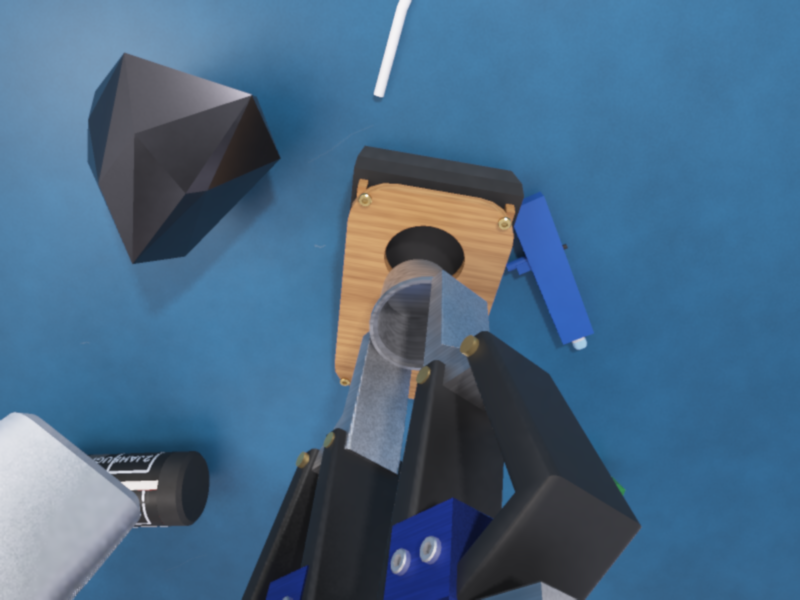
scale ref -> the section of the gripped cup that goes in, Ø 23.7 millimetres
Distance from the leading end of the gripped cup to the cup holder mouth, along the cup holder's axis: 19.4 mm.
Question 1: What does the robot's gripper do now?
Swing the gripped cup's tail end 9° to the left and 11° away from the viewer, pivoting on its leading end. Then guide it straight in.
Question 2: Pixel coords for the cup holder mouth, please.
x=424, y=259
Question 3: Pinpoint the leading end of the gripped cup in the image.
x=416, y=289
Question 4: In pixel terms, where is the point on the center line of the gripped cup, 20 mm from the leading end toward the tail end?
x=422, y=321
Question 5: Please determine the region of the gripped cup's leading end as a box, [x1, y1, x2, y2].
[382, 259, 449, 317]
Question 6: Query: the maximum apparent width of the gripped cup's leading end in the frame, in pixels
67 px
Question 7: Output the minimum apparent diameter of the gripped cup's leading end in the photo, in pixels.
57 px
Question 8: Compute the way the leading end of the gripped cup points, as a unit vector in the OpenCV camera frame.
[-0.08, -0.52, 0.85]
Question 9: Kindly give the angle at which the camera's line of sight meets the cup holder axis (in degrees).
37°
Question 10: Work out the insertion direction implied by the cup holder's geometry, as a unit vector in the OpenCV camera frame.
[0.09, -0.66, 0.75]
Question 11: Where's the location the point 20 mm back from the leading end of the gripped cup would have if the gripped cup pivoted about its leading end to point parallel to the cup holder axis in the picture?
x=412, y=329
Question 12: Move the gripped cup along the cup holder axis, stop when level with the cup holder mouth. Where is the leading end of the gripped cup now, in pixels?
x=419, y=256
